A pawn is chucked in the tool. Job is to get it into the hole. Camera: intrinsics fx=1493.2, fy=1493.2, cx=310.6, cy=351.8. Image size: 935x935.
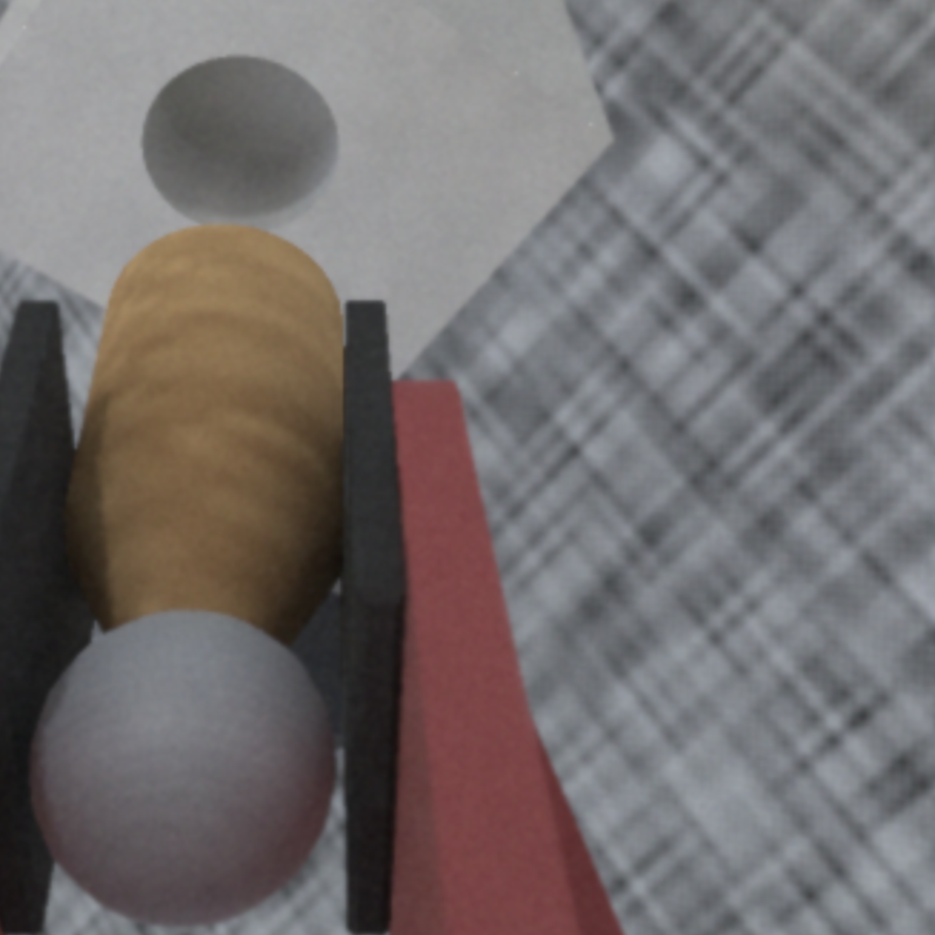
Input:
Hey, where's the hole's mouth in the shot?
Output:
[240, 147]

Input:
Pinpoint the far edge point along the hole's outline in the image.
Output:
[233, 232]

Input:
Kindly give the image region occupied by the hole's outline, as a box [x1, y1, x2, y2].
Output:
[142, 55, 339, 233]

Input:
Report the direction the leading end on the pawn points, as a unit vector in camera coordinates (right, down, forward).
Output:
[0.00, -0.57, 0.82]

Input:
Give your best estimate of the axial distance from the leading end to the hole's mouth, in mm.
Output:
25

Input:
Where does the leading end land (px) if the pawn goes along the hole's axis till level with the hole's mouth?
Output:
[240, 148]

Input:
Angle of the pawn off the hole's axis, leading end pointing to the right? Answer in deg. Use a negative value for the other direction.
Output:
0
